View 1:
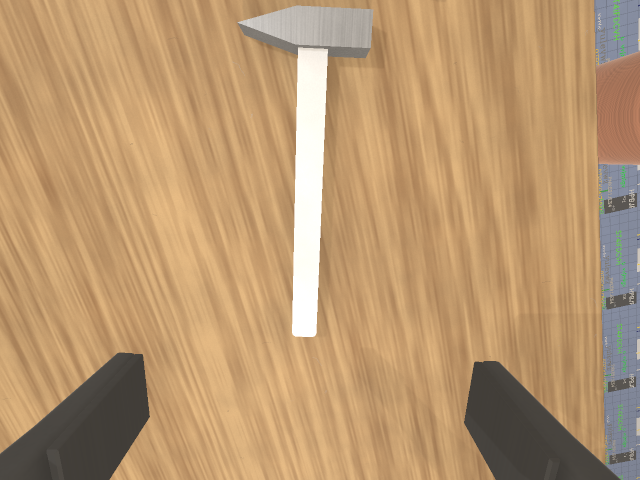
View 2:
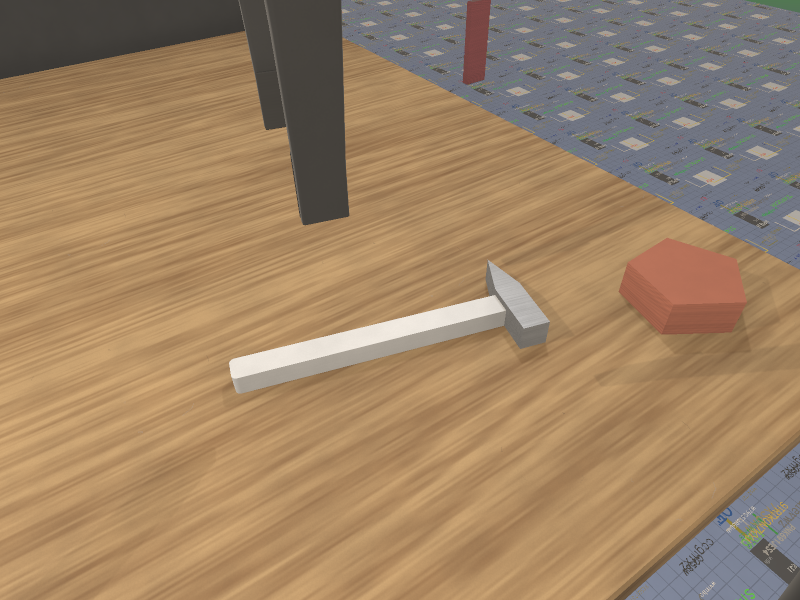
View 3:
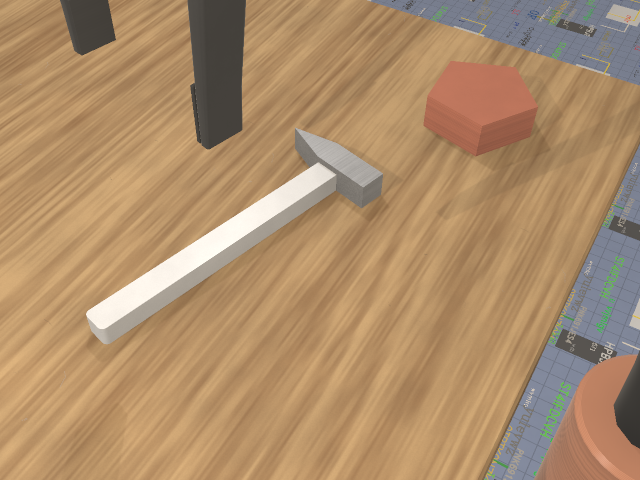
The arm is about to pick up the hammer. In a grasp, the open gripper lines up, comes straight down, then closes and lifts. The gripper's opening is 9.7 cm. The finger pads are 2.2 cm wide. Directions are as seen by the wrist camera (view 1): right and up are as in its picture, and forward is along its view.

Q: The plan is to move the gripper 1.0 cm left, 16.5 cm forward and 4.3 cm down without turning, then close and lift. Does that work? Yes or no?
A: No
